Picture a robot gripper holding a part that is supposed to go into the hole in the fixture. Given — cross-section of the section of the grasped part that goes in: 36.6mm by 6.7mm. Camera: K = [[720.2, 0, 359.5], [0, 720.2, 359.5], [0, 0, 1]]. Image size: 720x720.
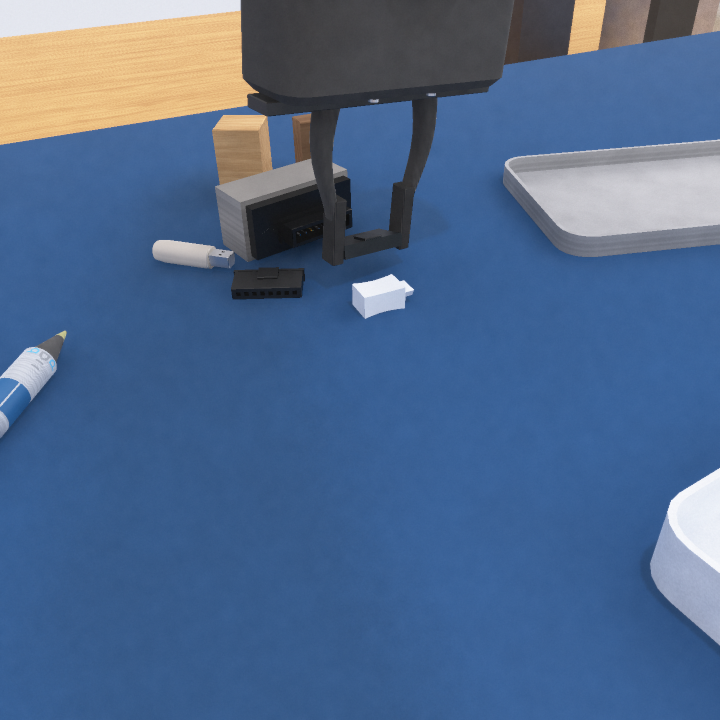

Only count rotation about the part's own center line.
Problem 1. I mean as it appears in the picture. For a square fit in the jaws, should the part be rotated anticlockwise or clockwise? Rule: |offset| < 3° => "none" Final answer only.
none
